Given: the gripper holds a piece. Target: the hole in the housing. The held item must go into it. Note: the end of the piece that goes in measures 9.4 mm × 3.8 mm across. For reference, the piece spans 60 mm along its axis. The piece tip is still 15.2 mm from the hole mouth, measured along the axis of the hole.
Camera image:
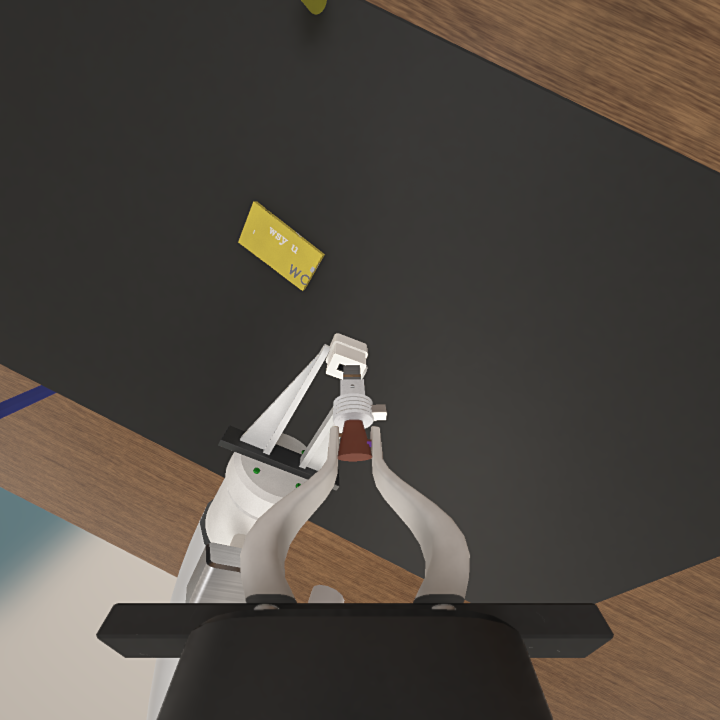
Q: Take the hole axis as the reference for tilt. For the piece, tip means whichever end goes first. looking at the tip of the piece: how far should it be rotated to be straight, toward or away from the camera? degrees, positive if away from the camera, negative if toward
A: +4°
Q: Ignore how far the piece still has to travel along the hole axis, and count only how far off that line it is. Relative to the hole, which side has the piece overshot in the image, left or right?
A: Right
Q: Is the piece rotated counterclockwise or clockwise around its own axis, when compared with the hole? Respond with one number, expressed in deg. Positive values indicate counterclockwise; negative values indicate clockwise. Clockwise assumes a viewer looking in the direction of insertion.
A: +23
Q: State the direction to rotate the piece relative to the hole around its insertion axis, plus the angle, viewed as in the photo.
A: clockwise, 23°
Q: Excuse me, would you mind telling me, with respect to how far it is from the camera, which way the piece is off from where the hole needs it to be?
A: Too near the camera
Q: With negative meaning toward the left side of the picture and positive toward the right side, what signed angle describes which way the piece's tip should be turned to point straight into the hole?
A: +2°
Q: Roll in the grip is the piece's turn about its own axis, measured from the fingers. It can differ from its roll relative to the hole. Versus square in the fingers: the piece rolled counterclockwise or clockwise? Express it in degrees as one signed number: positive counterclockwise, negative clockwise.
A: 0
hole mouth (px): (345, 369)
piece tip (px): (351, 367)
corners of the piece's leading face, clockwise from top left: (343, 365), (359, 365), (359, 370), (343, 370)
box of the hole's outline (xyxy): [337, 364, 354, 374]
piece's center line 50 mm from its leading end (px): (354, 437)
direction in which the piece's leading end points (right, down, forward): [-0.03, -0.58, 0.81]
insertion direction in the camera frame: [0.00, -0.52, 0.85]
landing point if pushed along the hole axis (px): (351, 354)
